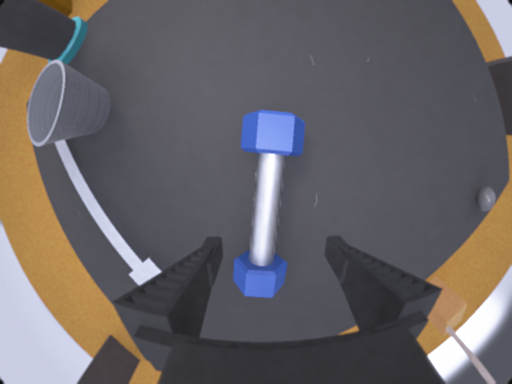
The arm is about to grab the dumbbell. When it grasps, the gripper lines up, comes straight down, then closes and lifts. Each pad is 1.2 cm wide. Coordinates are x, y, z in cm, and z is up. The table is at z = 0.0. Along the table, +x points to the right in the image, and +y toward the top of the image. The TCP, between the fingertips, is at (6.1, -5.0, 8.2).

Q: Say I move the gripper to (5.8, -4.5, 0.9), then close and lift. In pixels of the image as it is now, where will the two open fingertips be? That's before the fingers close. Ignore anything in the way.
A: (232, 206) and (298, 206)

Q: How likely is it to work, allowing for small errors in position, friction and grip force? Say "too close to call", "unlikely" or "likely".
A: likely

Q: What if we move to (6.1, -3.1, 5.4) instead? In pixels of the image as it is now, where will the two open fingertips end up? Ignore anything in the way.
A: (228, 205) and (316, 205)

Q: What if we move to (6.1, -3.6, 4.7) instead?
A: (229, 209) and (313, 209)
